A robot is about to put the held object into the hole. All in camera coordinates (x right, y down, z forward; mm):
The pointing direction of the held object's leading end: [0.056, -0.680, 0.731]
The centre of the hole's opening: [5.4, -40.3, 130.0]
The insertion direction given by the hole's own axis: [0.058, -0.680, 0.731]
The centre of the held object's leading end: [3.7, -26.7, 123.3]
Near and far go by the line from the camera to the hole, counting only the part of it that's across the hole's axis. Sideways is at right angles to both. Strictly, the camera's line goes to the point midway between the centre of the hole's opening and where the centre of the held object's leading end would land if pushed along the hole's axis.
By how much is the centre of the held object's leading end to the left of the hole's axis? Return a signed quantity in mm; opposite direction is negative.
0.7
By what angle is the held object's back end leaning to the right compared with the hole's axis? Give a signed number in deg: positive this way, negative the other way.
0
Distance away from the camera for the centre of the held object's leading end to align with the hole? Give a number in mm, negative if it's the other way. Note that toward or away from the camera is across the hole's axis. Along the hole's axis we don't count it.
-5.4
